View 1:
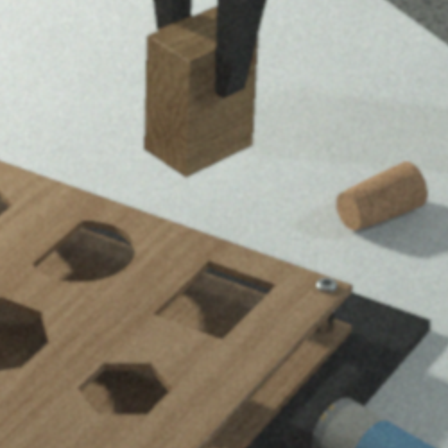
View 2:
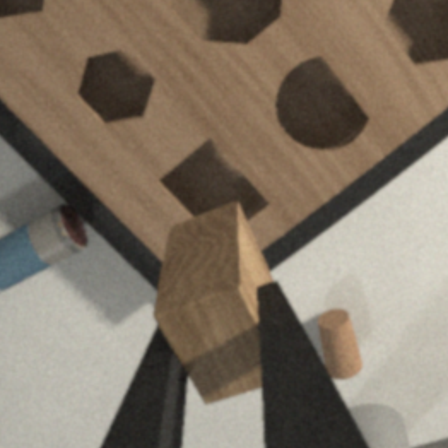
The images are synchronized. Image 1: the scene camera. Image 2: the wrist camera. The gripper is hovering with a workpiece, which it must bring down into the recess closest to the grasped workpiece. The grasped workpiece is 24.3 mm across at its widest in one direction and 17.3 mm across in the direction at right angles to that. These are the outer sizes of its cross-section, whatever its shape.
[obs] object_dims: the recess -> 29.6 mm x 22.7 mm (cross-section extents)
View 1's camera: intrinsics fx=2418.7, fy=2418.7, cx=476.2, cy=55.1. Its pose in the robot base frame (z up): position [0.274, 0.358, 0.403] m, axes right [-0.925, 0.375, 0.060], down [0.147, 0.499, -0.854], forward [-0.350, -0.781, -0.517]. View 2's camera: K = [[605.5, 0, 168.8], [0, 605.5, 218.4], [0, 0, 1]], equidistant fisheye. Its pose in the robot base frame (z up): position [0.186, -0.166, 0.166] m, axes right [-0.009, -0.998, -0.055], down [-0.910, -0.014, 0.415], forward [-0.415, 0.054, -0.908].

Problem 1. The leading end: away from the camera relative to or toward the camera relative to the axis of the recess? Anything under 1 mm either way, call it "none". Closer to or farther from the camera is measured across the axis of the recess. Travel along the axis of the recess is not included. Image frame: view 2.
toward
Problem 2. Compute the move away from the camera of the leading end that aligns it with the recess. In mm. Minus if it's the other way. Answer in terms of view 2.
4.4
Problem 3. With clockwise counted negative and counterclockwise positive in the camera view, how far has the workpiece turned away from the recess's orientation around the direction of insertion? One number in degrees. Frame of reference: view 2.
-17°
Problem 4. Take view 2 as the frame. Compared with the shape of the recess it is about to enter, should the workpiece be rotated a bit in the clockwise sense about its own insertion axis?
No
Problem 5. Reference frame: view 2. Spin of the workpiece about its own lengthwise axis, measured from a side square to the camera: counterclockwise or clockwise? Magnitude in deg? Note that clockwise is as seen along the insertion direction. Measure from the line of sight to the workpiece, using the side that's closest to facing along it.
counterclockwise, 24 degrees
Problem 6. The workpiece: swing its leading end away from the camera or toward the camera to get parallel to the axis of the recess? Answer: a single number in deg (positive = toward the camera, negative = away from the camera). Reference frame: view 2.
-1
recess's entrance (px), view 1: (215, 299)
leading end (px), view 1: (198, 148)
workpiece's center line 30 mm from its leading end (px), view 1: (202, 56)
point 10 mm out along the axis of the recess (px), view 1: (215, 270)
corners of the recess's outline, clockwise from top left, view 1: (152, 314), (209, 260), (276, 284), (222, 339)
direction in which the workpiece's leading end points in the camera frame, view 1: [-0.09, 0.84, 0.53]
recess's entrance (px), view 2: (213, 193)
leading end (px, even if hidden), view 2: (223, 255)
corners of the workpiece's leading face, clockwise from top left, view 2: (172, 227), (236, 202), (272, 281), (211, 303)
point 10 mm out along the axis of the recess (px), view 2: (214, 205)
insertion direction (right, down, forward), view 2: [0.05, -0.42, 0.91]
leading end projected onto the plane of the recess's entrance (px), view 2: (219, 179)
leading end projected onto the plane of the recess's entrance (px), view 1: (198, 298)
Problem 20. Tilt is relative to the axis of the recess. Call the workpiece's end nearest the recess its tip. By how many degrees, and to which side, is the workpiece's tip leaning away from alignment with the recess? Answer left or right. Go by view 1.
2 degrees, left
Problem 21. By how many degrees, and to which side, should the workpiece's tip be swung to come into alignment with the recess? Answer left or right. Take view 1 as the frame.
2 degrees, right
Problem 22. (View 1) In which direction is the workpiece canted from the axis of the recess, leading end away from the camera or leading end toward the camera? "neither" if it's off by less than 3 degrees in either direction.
neither
